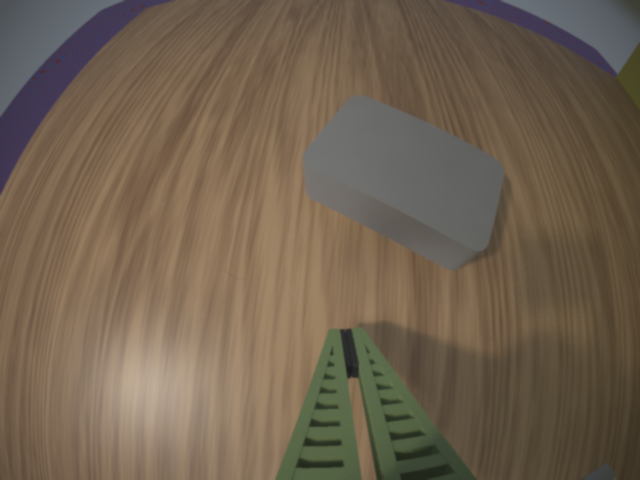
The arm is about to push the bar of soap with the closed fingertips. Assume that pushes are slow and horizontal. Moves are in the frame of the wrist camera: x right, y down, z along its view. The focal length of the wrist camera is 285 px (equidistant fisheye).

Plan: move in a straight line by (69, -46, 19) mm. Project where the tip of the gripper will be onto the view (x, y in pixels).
(477, 223)

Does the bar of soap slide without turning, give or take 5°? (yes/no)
no
